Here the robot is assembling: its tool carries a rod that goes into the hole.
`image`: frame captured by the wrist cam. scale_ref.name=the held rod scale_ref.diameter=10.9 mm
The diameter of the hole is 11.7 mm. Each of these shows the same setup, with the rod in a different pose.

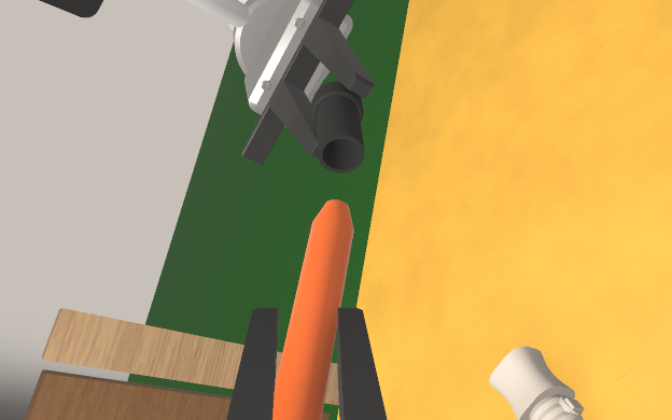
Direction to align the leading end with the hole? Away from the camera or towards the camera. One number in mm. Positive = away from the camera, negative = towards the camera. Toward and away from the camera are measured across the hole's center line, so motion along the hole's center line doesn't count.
3.1
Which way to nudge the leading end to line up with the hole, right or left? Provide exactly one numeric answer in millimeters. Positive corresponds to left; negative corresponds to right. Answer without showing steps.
-2.1
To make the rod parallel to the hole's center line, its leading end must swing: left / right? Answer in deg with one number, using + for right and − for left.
-13

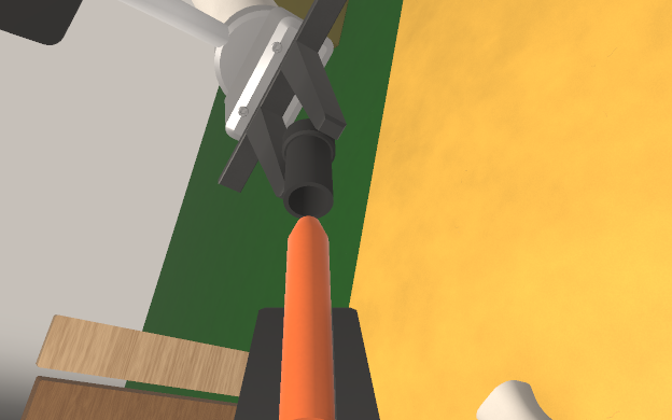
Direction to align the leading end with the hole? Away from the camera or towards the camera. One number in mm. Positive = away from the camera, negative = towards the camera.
0.0
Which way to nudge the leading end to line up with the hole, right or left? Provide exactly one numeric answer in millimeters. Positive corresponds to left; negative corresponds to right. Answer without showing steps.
0.0
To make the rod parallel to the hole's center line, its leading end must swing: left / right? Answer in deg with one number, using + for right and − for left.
0

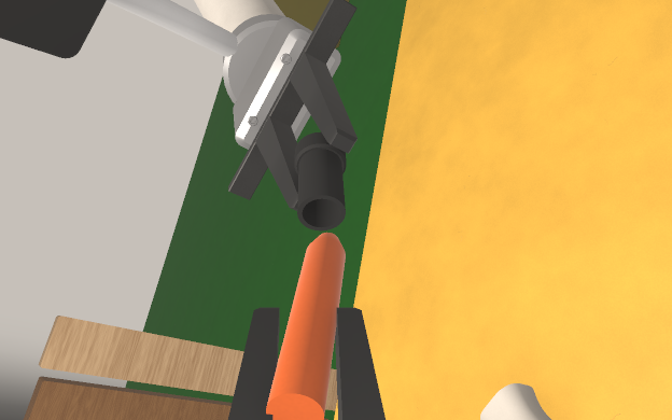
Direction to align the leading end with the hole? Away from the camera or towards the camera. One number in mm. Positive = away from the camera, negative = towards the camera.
0.5
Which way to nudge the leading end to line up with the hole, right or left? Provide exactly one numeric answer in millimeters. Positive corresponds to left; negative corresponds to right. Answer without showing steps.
1.7
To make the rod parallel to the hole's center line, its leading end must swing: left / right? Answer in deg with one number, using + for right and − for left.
-7

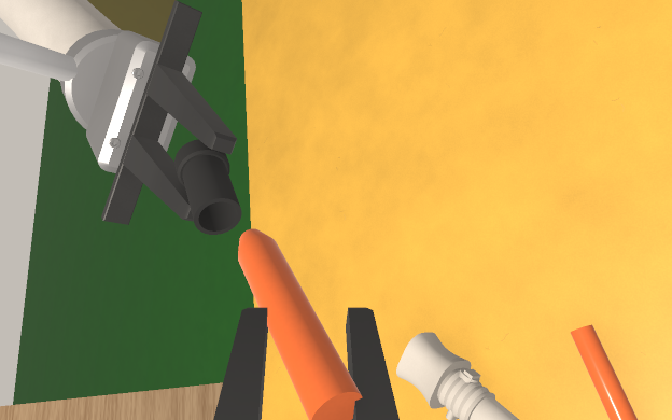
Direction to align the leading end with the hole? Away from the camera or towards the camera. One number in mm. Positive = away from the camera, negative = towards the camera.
7.2
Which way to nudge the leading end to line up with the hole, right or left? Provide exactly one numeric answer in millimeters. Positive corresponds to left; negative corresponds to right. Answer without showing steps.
6.8
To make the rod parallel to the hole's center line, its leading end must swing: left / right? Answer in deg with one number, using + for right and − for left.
4

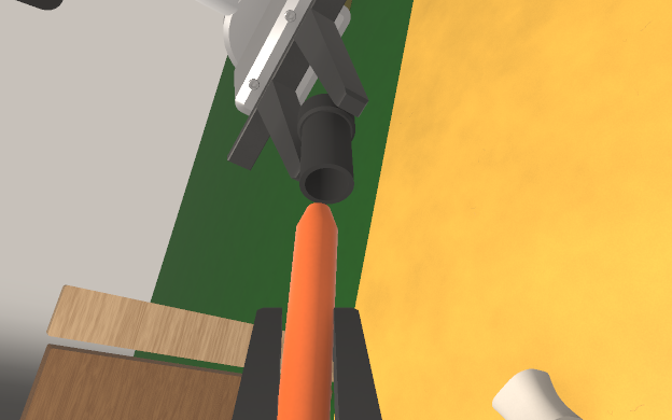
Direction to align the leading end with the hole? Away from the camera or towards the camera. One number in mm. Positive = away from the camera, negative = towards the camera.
-5.8
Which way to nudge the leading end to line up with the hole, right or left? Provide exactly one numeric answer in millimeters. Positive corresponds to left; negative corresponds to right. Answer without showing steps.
-2.2
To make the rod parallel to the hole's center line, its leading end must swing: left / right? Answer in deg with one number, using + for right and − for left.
-3

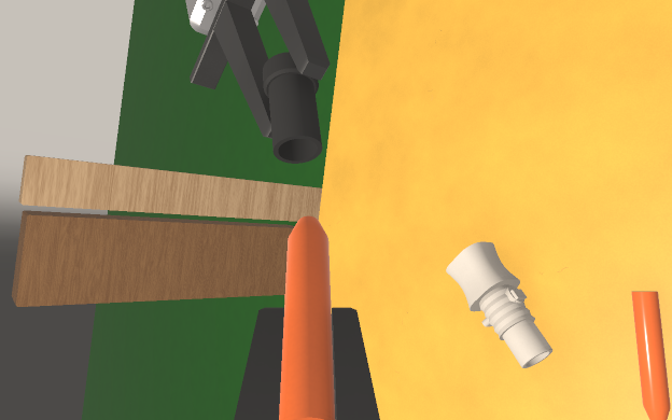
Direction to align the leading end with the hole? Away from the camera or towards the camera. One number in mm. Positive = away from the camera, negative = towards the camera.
-1.5
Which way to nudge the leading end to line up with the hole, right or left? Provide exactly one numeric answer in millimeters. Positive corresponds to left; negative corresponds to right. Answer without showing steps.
0.7
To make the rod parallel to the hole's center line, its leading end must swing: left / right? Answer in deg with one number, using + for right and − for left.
-5

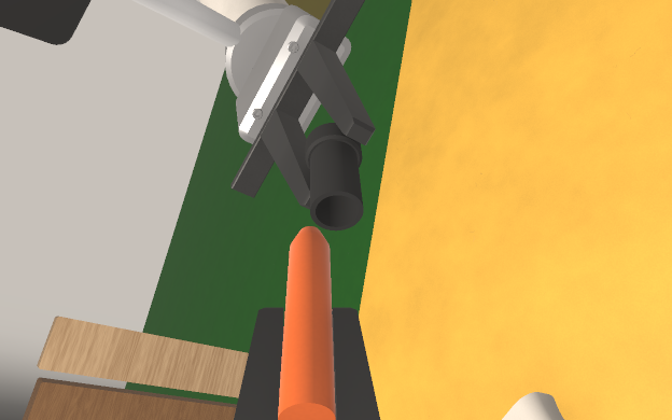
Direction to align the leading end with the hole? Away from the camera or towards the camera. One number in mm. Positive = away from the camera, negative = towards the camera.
-8.1
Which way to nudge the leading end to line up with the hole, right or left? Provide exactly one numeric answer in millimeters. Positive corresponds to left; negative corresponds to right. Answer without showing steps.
-7.6
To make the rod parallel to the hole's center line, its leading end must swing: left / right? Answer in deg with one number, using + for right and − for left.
0
